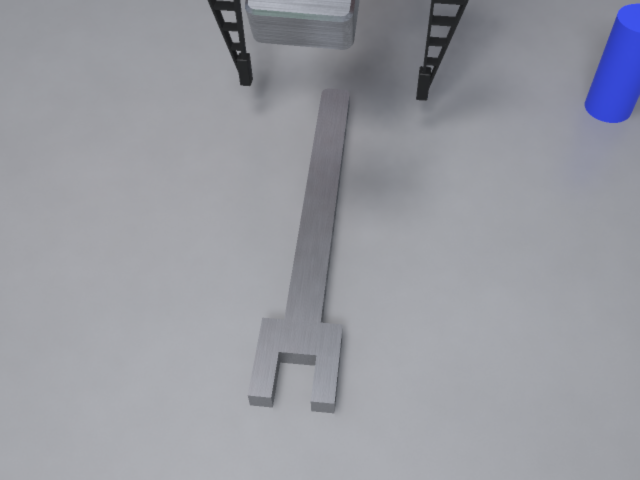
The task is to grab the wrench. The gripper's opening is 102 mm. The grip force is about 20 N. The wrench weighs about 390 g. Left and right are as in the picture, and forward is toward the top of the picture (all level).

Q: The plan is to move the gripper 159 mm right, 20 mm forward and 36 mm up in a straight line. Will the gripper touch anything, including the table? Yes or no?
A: Yes
